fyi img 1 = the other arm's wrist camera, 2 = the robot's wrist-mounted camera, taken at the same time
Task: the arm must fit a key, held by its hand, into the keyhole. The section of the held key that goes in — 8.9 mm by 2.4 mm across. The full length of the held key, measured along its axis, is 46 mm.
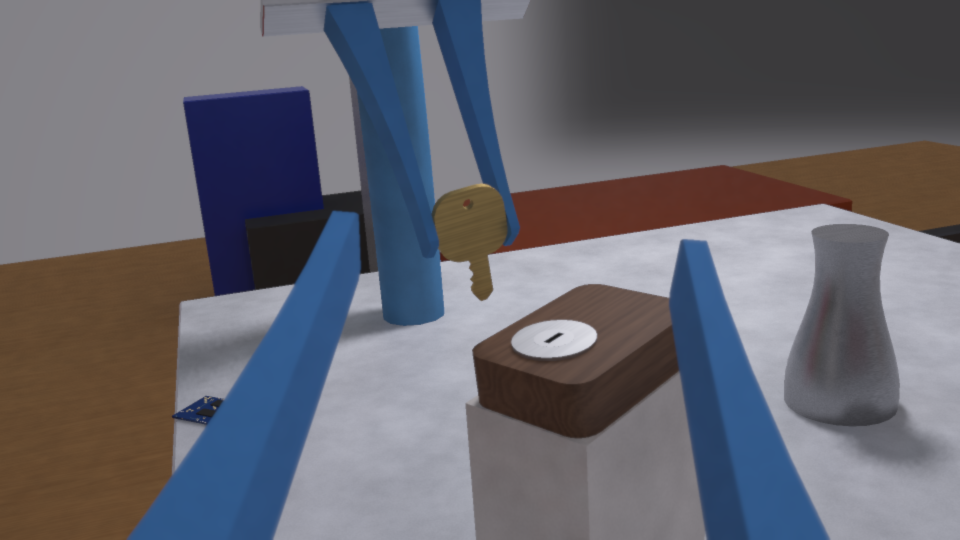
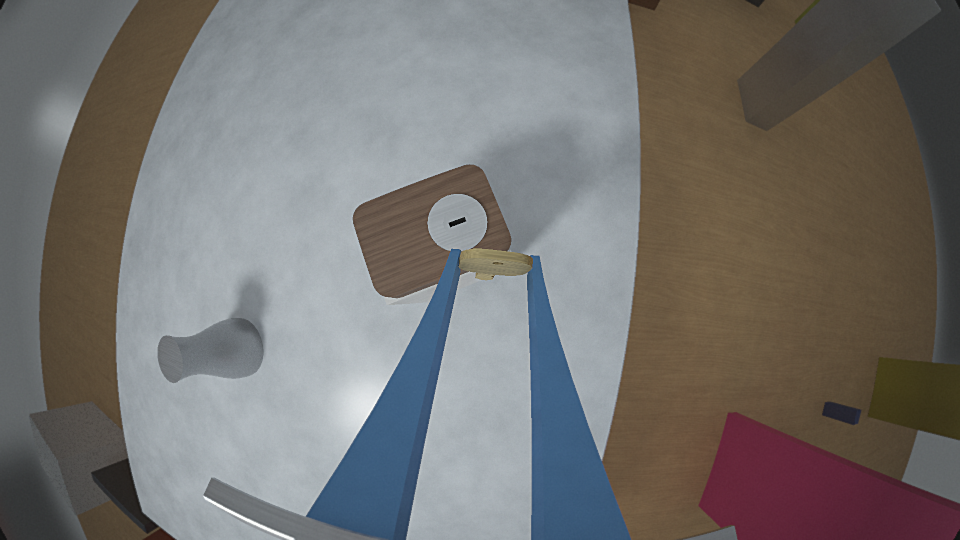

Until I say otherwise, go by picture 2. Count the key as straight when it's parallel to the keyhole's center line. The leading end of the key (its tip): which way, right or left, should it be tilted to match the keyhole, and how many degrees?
Right, 4°
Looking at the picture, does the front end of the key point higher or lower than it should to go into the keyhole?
lower
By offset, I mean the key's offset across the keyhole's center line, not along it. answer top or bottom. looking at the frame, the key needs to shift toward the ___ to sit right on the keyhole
top
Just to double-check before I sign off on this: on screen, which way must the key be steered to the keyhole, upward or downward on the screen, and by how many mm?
Upward, 29.8 mm
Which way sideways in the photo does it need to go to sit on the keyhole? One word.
left
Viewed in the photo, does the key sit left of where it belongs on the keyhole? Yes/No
No
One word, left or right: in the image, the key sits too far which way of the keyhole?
right
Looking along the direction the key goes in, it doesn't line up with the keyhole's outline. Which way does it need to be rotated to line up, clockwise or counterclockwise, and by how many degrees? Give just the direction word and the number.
counterclockwise 27
